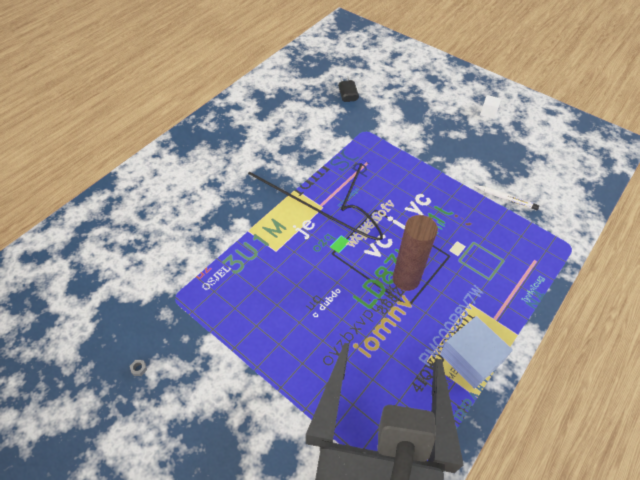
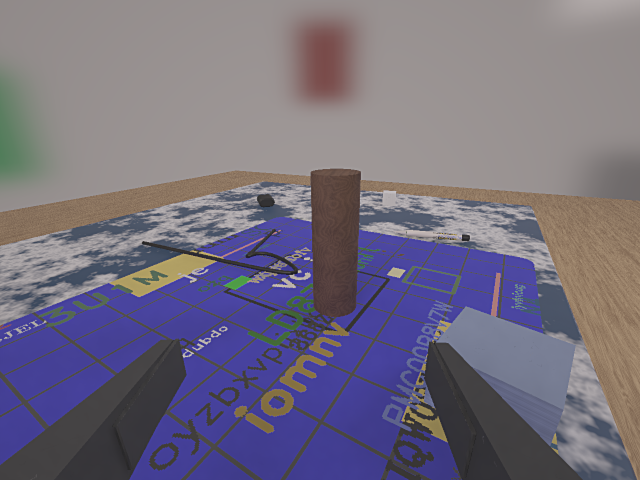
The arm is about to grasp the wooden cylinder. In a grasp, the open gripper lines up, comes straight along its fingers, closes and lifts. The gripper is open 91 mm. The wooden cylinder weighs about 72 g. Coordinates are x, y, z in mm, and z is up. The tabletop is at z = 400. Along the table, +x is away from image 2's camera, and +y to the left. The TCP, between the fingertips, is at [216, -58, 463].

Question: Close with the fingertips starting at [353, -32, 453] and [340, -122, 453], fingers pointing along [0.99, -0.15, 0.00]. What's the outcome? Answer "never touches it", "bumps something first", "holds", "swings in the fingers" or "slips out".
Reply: bumps something first
